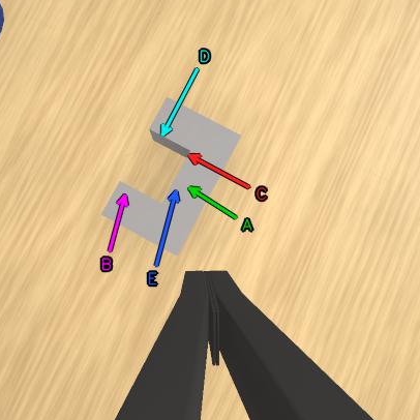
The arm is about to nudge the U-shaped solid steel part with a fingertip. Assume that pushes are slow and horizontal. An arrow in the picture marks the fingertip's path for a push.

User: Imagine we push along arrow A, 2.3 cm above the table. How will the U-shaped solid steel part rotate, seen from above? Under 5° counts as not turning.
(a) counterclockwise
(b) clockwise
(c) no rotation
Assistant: c

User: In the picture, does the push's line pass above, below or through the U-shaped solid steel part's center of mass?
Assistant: Through it

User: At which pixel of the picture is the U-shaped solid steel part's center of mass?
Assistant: (177, 180)

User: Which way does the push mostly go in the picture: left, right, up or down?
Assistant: left

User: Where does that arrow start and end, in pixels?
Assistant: From (235, 217) to (190, 188)
